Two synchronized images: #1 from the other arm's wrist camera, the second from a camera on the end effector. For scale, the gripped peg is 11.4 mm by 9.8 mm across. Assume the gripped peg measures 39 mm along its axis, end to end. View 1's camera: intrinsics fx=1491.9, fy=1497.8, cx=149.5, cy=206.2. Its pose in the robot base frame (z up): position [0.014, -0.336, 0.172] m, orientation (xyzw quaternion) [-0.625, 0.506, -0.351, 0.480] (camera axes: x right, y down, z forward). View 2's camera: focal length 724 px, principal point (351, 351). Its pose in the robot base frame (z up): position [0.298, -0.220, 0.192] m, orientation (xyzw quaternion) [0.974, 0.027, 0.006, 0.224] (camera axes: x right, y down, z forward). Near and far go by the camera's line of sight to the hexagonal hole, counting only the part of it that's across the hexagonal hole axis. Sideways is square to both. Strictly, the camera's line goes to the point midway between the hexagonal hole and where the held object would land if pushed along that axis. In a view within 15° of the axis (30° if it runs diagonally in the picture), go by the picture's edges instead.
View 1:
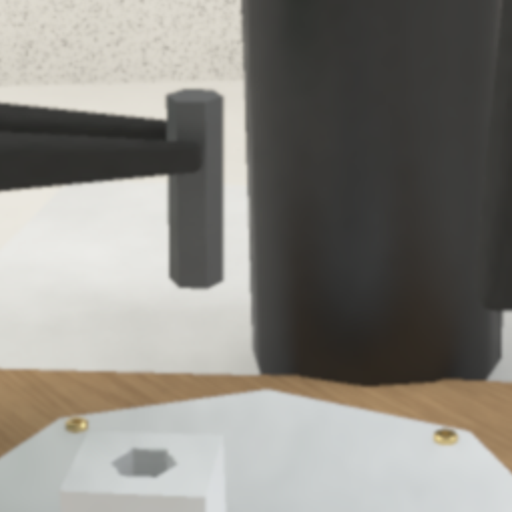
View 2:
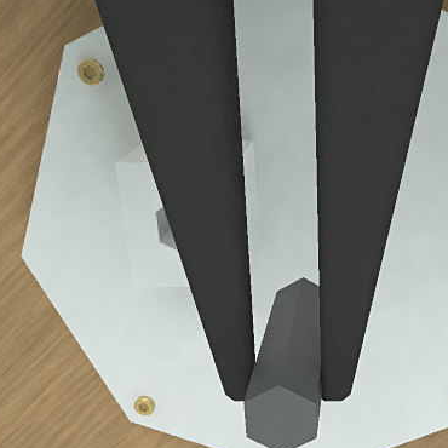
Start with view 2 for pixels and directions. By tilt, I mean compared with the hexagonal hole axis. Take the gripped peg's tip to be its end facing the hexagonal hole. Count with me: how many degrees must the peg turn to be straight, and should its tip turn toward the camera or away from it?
2 degrees, away from the camera.

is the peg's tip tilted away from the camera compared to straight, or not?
no

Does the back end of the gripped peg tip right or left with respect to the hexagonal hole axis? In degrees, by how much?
left, 1°

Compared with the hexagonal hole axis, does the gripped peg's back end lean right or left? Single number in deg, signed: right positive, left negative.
-1

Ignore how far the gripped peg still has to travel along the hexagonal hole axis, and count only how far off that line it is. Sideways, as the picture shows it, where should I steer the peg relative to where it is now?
Further left

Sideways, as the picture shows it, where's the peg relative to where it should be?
Too far right
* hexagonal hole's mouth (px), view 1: (143, 462)
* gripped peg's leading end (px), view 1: (196, 279)
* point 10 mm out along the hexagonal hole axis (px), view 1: (141, 414)
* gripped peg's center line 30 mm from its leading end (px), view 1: (195, 137)
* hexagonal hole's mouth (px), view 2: (184, 226)
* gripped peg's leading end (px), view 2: (304, 305)
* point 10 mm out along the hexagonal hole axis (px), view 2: (173, 240)
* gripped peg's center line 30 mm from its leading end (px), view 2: (287, 388)
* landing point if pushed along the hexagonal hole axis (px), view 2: (311, 258)
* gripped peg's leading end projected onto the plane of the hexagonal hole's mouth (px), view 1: (201, 404)

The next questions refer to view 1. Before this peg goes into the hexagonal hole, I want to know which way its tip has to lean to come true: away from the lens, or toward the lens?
Toward the lens

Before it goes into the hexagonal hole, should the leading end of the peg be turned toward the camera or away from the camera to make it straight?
toward
